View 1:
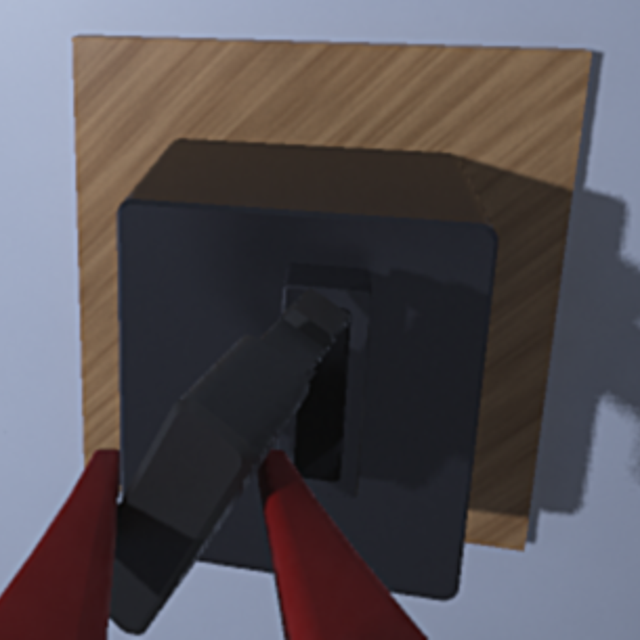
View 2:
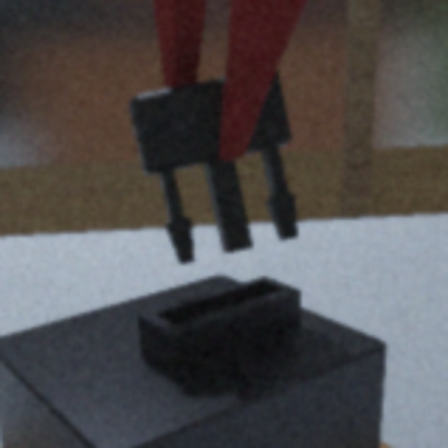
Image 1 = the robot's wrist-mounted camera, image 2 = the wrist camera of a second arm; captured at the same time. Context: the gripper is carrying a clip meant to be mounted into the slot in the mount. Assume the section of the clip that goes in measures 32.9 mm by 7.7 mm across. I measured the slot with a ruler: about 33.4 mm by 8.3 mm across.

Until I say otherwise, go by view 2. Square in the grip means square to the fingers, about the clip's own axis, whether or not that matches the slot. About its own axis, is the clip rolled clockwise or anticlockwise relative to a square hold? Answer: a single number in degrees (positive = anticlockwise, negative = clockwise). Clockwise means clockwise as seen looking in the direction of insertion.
-25
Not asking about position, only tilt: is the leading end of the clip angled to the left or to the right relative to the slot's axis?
right
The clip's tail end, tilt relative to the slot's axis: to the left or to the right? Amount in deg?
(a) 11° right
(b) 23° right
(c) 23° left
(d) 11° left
d
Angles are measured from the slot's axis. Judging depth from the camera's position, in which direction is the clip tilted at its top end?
Away from the camera's position
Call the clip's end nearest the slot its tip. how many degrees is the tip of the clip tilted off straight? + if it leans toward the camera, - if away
+14°
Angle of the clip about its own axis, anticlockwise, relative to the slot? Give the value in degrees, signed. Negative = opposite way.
-25
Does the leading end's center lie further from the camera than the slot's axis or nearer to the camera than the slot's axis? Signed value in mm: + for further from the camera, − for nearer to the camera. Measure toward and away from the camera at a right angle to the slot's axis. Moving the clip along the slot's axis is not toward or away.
+10
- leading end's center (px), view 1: [287, 369]
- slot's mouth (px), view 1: [321, 395]
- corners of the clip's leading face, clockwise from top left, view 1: [308, 286], [352, 316], [268, 445], [230, 416]
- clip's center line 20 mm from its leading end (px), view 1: [233, 435]
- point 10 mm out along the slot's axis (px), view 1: [319, 429]
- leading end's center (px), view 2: [238, 250]
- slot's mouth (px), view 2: [221, 301]
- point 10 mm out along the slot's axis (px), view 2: [220, 261]
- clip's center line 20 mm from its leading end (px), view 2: [220, 171]
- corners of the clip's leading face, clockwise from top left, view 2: [178, 263], [290, 237], [299, 237], [182, 265]
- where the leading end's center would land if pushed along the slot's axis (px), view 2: [238, 285]
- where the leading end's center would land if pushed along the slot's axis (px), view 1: [291, 341]
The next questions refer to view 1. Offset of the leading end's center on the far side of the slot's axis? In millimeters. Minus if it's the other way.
-9
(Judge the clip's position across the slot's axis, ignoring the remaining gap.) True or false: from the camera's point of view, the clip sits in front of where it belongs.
True
